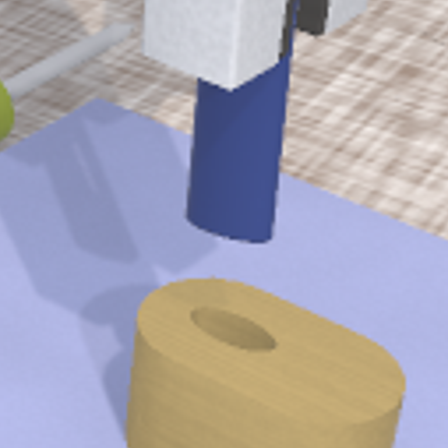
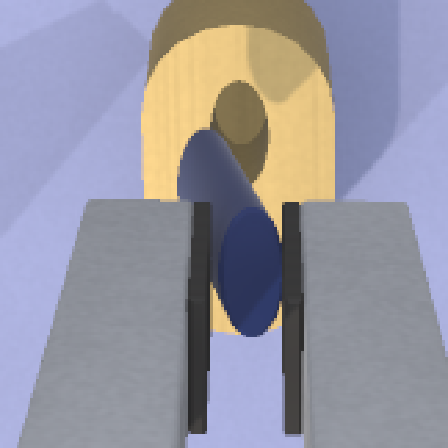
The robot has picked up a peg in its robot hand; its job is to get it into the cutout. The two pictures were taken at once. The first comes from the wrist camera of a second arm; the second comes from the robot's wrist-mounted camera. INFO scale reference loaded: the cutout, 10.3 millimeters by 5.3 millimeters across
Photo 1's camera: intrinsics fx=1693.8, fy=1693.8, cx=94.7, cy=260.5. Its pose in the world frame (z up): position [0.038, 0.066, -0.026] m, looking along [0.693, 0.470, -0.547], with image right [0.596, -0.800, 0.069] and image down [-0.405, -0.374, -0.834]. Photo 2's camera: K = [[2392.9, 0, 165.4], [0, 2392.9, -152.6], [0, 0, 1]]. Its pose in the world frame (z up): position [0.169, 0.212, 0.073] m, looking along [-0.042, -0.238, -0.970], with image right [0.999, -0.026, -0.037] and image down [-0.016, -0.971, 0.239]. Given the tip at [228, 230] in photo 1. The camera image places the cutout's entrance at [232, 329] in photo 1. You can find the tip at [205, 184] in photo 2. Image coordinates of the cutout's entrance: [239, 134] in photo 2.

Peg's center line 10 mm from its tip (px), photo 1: [237, 134]
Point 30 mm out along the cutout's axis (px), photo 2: [237, 272]
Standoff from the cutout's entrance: 1.3 cm
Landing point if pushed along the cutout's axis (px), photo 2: [209, 128]
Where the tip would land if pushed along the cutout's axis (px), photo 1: [213, 338]
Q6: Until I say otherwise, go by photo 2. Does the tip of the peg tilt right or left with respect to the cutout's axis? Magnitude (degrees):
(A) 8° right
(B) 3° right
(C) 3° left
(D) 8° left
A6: D
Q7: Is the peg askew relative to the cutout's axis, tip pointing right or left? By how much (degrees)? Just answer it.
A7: Left, 8°
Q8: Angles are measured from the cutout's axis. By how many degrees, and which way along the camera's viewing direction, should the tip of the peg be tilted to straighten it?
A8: 8° toward the camera
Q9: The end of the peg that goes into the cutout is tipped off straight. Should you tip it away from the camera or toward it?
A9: toward
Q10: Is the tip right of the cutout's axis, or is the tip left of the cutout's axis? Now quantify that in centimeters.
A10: Left, 0.3 cm
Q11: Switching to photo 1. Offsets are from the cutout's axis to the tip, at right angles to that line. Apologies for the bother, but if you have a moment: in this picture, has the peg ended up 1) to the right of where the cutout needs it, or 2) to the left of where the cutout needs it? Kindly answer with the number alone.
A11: 2
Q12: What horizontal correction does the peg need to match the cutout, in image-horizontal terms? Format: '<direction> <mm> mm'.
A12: right 2 mm
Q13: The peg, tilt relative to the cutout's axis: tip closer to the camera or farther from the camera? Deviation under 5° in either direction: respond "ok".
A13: Closer
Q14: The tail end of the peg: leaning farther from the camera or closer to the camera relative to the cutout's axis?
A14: Farther
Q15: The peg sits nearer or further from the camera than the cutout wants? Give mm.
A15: Nearer, 2 mm.
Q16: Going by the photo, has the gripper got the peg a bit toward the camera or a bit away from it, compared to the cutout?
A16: A bit toward the camera, 2 mm.
